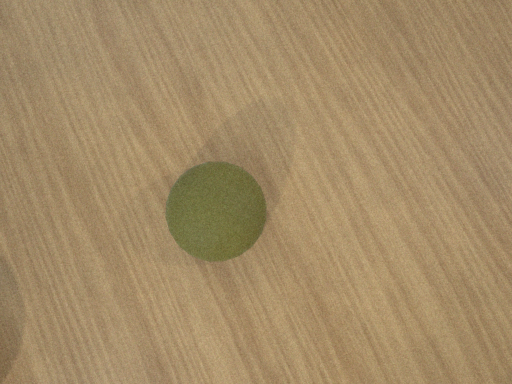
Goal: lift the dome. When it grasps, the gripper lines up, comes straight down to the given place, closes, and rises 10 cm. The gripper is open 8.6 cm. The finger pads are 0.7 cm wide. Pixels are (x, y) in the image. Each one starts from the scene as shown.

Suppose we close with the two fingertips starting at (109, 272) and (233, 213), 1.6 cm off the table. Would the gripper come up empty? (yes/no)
yes

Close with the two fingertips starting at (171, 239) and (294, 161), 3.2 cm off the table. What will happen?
It slips out as the fingers close.
